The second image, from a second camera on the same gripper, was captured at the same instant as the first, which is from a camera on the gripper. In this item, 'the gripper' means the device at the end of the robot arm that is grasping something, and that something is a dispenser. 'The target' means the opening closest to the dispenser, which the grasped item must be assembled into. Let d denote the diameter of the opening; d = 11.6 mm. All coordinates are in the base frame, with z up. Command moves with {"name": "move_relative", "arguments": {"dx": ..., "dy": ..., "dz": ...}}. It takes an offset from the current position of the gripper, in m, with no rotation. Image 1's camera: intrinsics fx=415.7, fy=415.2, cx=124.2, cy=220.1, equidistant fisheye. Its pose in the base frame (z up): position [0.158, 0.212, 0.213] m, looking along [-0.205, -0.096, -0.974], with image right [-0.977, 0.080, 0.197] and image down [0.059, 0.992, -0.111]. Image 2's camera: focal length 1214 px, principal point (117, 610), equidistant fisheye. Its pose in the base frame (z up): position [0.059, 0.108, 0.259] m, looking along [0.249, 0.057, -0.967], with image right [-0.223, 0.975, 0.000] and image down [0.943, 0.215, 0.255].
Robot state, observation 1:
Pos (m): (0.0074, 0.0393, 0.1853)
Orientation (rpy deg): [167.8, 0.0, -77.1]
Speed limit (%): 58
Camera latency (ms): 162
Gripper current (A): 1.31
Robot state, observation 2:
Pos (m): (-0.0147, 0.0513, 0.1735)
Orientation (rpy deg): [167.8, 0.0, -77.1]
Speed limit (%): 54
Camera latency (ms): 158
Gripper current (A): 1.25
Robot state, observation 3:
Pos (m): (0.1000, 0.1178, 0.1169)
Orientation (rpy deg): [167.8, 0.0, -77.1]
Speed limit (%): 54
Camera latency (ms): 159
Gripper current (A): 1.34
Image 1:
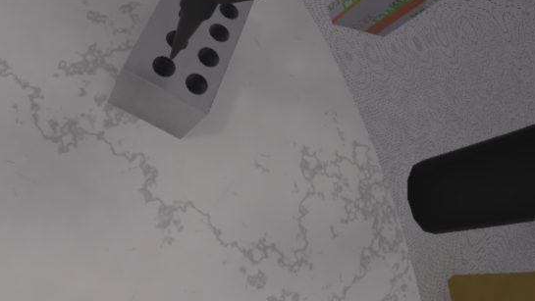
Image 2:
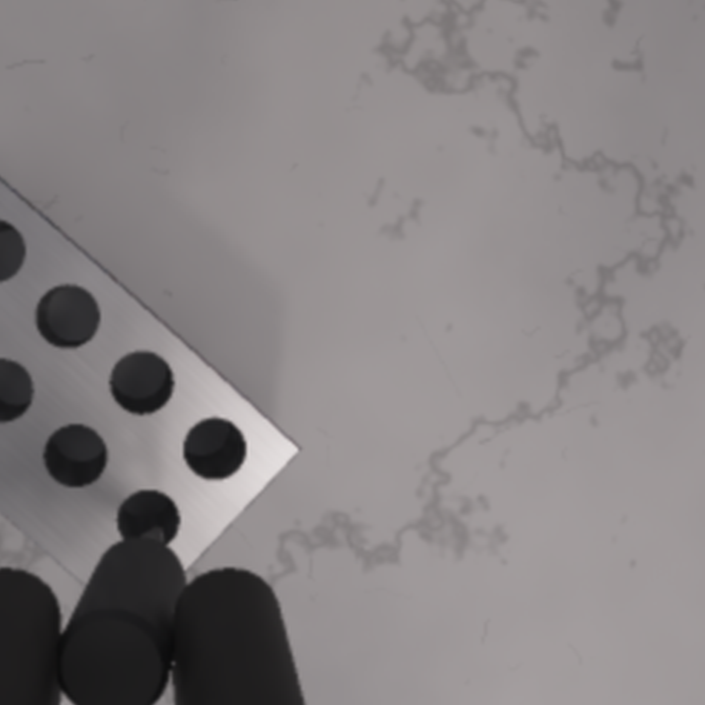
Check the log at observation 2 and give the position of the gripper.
(-0.0147, 0.0513, 0.1735)
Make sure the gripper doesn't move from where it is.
{"name": "move_relative", "arguments": {"dx": 0.0000, "dy": 0.0000, "dz": 0.0000}}
